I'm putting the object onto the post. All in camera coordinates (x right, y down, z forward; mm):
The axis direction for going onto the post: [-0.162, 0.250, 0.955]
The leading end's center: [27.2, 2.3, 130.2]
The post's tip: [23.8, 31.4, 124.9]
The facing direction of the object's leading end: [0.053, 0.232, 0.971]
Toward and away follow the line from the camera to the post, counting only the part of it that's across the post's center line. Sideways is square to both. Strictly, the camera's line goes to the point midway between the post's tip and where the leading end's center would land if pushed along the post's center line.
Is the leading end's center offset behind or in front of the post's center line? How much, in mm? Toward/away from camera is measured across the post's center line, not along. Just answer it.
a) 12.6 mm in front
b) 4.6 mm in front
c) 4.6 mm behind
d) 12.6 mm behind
d
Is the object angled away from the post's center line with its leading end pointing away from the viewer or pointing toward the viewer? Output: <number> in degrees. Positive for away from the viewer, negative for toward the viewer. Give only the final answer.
12
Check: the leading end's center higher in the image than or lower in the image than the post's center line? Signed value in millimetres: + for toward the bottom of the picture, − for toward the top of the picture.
-26.9
